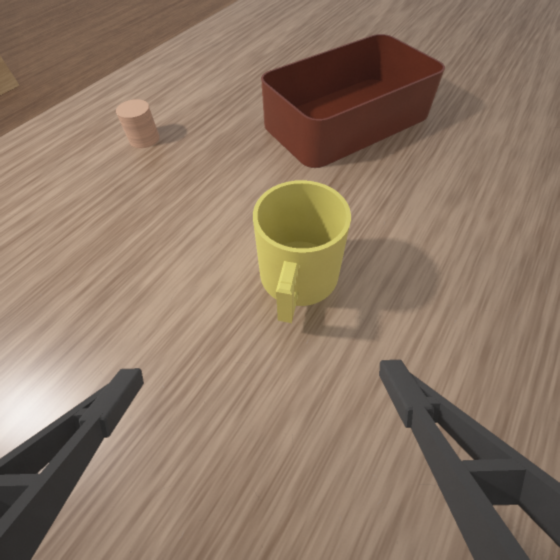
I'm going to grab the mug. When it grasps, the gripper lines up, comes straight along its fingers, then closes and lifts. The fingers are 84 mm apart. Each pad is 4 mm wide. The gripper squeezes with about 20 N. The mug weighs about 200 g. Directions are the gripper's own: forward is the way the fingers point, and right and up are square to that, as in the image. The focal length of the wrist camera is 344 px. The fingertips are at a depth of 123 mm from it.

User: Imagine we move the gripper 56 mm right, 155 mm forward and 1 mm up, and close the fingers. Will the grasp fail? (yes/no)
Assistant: yes
